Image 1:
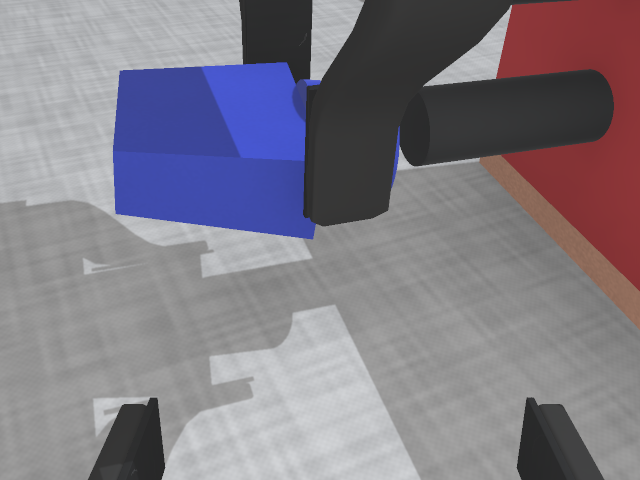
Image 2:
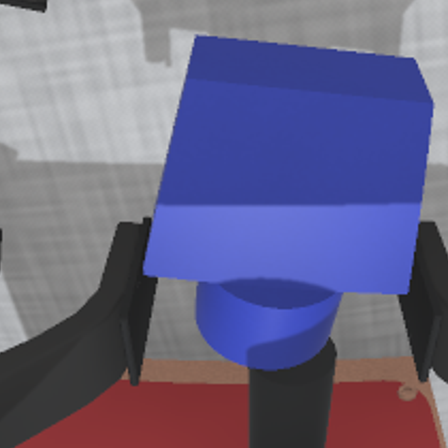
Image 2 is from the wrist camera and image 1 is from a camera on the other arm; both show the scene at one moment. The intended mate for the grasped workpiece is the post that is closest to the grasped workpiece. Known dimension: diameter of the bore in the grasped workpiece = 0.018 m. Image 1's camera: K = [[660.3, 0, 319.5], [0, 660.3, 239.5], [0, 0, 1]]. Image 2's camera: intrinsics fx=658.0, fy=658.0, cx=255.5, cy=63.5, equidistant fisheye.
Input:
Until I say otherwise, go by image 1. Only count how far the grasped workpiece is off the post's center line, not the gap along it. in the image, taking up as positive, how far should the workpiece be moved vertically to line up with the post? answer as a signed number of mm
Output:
+2.9 mm
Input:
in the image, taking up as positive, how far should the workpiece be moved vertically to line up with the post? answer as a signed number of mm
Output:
+2.9 mm
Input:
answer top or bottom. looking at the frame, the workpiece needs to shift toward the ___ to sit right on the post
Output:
top
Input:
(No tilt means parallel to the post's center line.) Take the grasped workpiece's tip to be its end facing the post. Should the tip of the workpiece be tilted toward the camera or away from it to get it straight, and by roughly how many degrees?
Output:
Away from the camera, 3°
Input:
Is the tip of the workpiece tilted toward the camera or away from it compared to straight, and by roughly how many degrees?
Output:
Toward the camera, 3°
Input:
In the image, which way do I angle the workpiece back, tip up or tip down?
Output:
Tip up
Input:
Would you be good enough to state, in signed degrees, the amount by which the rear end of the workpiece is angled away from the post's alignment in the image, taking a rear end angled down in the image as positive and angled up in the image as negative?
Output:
-9°
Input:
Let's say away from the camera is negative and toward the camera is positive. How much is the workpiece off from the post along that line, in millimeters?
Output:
+4.6 mm
